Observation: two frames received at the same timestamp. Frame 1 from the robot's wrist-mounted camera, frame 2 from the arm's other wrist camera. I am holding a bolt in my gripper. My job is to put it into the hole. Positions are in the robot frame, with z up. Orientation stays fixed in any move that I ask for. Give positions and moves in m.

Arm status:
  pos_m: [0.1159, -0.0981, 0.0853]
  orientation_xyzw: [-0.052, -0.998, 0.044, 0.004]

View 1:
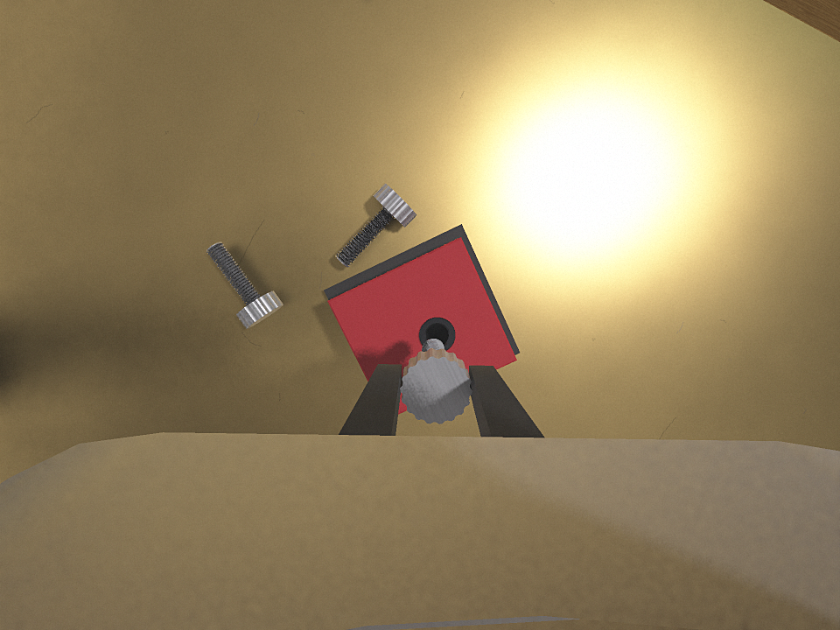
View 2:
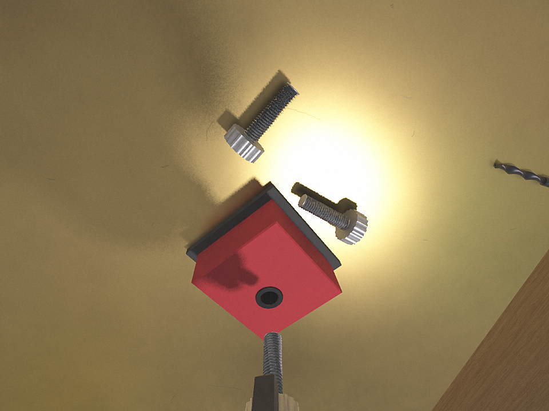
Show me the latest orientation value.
[-0.052, -0.998, 0.044, 0.004]

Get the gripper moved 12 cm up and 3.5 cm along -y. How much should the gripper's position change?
[0.0000, -0.0350, 0.1200]
